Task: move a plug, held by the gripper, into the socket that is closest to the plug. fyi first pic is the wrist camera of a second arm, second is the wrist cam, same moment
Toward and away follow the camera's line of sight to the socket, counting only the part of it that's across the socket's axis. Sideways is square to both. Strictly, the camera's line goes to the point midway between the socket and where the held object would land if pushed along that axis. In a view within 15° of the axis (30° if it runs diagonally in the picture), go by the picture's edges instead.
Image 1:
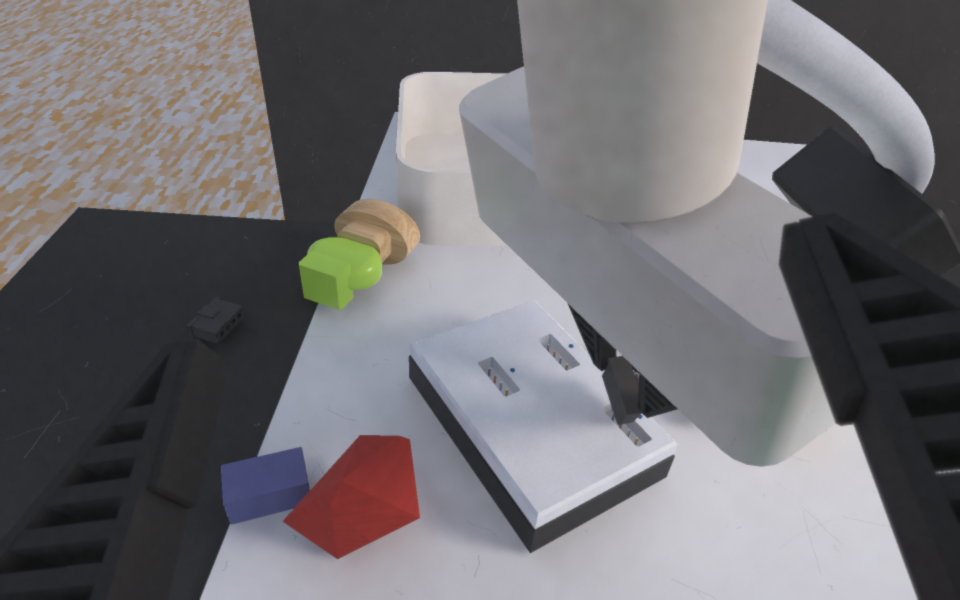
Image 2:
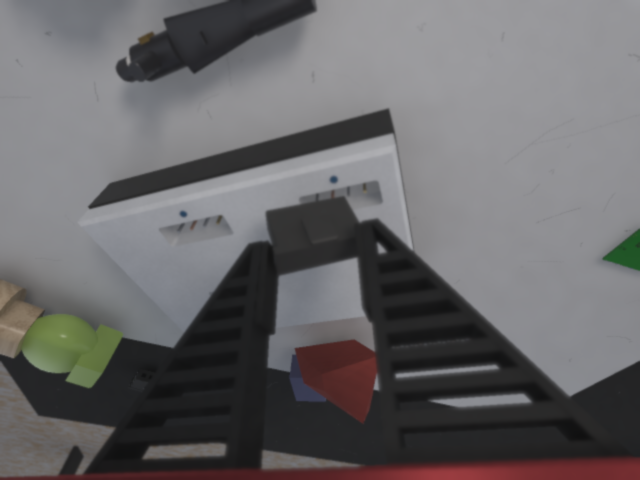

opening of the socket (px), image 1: x=626, y=423
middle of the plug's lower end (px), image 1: x=617, y=398
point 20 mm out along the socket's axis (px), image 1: x=637, y=385
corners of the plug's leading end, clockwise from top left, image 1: x=600, y=375, x=617, y=371, x=634, y=422, x=617, y=425
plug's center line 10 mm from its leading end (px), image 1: x=624, y=388
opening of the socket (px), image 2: x=340, y=200
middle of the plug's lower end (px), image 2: x=306, y=212
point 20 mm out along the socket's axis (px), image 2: x=339, y=256
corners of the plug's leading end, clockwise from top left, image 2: x=264, y=209, x=345, y=194, x=342, y=215, x=267, y=230
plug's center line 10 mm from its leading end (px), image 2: x=318, y=241
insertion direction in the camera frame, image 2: [0.05, -0.67, 0.74]
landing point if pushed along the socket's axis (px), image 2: x=307, y=201
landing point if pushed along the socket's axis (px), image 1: x=615, y=406
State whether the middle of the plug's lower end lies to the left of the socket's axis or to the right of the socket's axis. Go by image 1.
left
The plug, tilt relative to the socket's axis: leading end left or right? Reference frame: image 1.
left
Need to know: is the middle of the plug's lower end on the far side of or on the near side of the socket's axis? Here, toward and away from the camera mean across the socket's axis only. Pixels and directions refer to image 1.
far side
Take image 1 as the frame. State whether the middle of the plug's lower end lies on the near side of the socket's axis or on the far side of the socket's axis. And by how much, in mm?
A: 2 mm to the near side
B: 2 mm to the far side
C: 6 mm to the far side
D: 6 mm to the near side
C
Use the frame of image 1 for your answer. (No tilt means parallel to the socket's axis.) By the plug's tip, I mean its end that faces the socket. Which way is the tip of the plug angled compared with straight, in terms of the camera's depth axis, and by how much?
Away from the camera, 20°
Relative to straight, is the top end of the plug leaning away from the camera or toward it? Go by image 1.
It leans 20 degrees toward the camera.
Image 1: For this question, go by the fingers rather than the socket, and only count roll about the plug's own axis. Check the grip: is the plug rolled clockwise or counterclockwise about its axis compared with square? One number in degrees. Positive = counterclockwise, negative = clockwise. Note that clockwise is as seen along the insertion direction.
-19
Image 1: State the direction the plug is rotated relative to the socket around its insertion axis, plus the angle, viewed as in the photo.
clockwise, 18°
